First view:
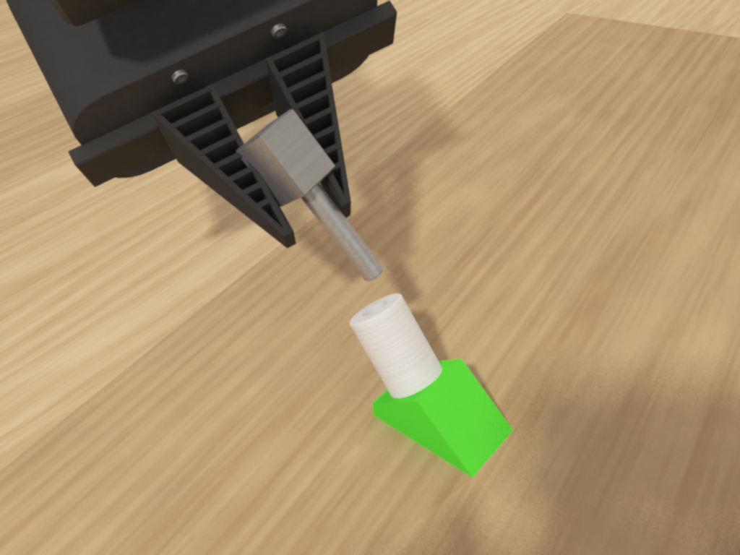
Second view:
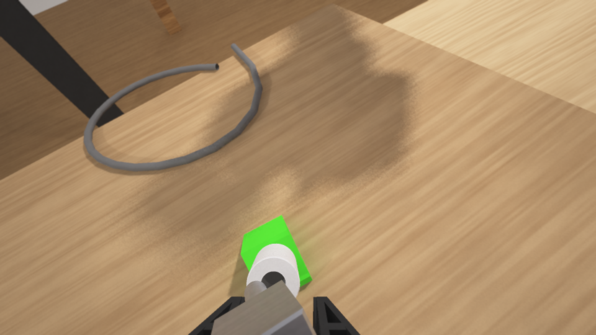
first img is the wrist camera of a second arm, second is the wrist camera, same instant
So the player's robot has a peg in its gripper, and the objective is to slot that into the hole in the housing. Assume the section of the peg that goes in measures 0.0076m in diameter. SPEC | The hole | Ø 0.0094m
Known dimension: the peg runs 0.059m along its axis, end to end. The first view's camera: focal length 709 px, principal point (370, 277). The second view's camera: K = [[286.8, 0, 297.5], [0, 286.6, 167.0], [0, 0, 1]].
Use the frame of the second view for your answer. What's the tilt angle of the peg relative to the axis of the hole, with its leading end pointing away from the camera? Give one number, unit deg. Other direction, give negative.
+7
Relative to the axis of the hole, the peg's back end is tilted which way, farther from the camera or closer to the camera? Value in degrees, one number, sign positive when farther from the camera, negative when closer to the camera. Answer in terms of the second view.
-7
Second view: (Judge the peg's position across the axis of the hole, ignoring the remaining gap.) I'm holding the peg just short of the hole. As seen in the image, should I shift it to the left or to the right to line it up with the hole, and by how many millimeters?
To the right, 6 mm
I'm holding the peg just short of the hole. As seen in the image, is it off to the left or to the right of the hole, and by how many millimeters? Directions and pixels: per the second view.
To the left, 6 mm
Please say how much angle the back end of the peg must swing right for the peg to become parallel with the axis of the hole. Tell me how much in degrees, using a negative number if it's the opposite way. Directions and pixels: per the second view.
-7
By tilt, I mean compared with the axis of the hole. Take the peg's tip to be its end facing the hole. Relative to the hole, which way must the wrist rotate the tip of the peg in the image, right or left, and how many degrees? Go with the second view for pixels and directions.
Right, 7 degrees
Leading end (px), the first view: (375, 275)
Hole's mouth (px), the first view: (374, 308)
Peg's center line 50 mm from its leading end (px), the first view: (282, 154)
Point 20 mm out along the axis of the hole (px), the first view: (345, 257)
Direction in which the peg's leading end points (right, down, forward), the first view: [0.58, 0.76, 0.29]
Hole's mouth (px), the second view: (273, 284)
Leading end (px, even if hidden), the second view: (255, 292)
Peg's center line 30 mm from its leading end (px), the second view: (263, 321)
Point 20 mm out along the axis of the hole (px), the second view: (271, 304)
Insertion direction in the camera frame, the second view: [-0.05, 0.10, 0.99]
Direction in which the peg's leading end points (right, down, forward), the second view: [-0.20, 0.18, 0.96]
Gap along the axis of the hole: 10 mm
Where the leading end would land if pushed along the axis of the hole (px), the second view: (258, 283)
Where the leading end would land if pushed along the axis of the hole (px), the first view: (389, 300)
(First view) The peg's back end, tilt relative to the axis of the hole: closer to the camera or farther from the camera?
Closer
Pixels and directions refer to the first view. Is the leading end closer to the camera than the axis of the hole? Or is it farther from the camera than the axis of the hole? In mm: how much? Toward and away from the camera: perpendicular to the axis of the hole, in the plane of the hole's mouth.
0 mm
